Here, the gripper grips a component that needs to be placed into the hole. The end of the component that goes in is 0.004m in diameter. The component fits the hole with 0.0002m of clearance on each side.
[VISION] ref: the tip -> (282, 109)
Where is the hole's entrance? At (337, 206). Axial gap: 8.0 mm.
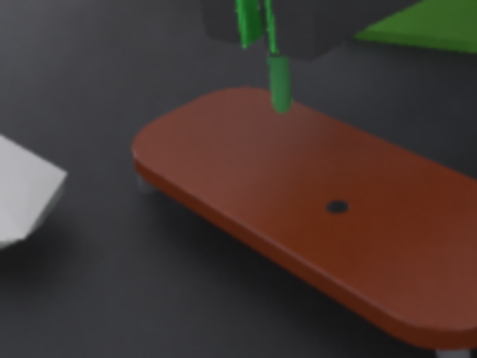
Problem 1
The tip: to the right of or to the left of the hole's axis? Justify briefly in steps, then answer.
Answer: Tip at (282, 109), hole at (337, 206)
Gap along the axis ≈ 8.0 mm
Pushed straight in, it lands at (286, 143)
Its miss has a component of 44.2 px left
Scale that way ≈ 5.03 px/mm
Offset = 44.2 / 5.03 = 8.8 mm
So: left

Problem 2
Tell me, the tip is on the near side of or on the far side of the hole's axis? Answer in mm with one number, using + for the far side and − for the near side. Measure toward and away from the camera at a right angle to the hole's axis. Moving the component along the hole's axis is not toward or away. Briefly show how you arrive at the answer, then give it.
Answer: Tip at (282, 109), hole at (337, 206)
Gap along the axis ≈ 8.0 mm
Pushed straight in, it lands at (286, 143)
Its miss has a component of 67.7 px to the far side
Scale that way ≈ 2.83 px/mm
Offset = 67.7 / 2.83 = 23.9 mm
So: 23.9

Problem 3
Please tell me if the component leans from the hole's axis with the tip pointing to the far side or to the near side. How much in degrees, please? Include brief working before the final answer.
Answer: If it were straight, the component would be seen about 61° from end-on
It's seen about 62° from end-on
Its upper end leans 62 - 61 = 1° to the far side, so its tip points to the near side
So: near side, 1 deg
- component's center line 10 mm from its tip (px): (278, 66)
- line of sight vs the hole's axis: 55 deg
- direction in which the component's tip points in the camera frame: [0.09, 0.94, 0.32]
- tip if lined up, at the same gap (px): (334, 170)
